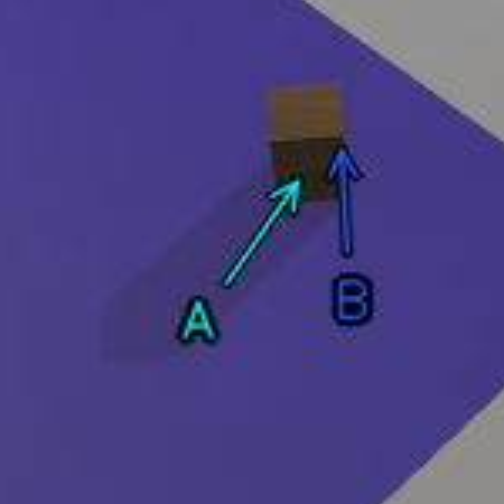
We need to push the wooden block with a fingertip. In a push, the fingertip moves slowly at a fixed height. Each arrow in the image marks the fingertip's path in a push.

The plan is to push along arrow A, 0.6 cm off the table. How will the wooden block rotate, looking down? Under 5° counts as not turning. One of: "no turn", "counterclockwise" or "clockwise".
clockwise
